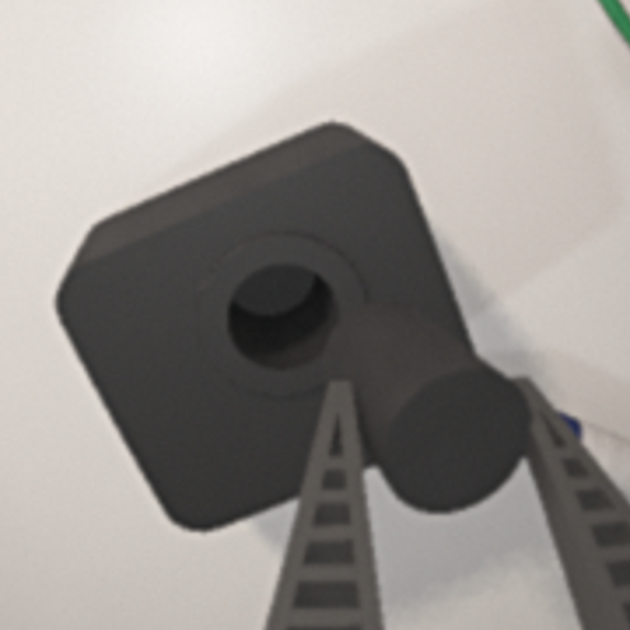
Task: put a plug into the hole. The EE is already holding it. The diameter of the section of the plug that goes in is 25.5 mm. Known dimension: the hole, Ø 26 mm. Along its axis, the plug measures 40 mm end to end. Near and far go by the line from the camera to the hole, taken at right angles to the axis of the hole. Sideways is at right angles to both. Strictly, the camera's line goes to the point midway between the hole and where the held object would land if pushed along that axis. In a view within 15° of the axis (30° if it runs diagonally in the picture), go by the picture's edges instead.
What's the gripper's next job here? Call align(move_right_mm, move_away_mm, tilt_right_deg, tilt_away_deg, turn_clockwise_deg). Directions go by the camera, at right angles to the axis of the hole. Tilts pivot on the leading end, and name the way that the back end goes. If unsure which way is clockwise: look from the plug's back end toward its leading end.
align(-15.6, -7.2, -7, -3, 0)
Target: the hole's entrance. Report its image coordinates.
(283, 318)
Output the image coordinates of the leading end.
(378, 355)
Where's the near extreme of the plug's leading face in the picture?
(359, 307)
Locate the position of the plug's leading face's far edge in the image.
(396, 401)
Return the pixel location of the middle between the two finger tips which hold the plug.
(430, 391)
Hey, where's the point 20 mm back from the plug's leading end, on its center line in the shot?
(415, 395)
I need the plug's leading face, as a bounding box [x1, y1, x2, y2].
[323, 300, 431, 407]
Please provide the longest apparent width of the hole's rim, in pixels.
113 px
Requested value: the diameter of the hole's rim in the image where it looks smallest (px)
105 px
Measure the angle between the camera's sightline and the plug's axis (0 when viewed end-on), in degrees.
30 degrees
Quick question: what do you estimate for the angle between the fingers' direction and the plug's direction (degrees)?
18 degrees
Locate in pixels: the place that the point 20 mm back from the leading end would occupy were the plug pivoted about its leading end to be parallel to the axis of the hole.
(401, 395)
